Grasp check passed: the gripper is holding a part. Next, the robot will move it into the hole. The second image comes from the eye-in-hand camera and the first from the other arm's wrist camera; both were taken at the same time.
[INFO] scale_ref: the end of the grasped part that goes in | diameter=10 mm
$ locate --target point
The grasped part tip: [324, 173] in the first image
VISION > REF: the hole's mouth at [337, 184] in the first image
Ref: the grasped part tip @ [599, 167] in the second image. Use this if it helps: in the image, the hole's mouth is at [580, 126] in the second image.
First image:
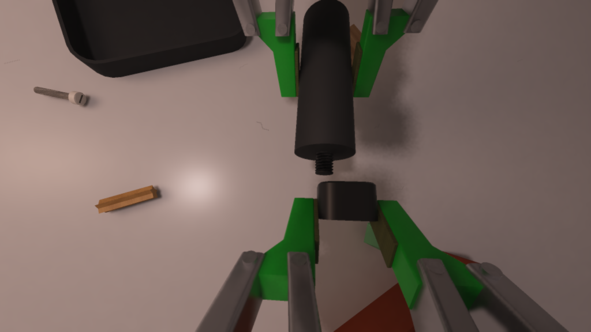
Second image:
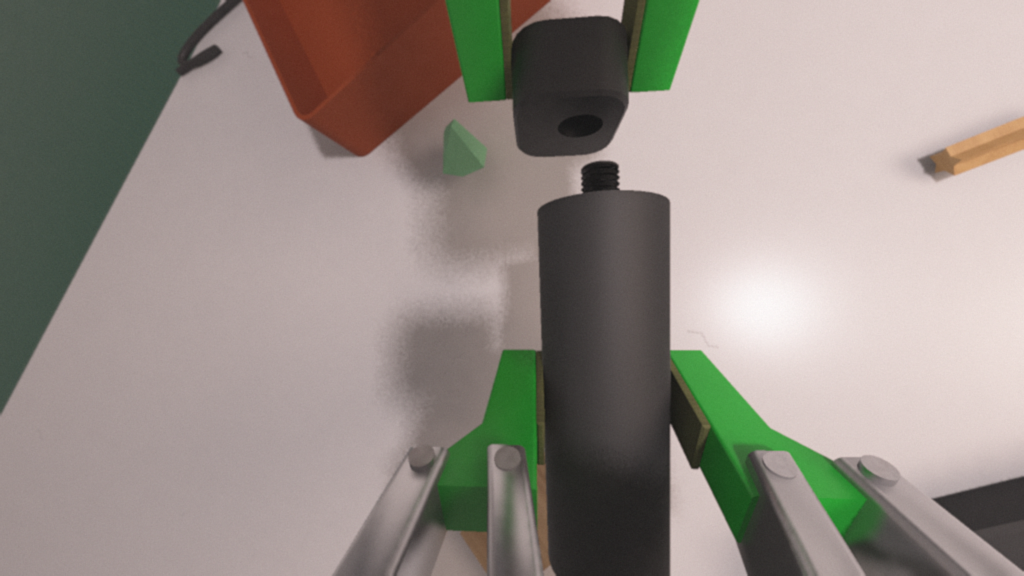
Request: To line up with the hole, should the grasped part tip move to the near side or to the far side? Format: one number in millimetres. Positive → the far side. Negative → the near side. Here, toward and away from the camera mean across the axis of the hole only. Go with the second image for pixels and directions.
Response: -9.5

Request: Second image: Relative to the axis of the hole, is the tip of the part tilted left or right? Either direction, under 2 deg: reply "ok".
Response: ok

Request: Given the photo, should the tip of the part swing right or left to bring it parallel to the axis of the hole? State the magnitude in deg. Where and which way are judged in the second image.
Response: 1 deg left
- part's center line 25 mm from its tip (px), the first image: [324, 130]
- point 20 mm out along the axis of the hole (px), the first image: [337, 145]
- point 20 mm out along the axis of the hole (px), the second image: [582, 209]
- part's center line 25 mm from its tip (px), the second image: [601, 262]
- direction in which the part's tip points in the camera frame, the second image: [-0.01, -1.00, 0.03]
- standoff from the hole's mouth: 6.7 mm
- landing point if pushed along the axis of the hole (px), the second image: [599, 142]
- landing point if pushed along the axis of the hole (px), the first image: [324, 186]
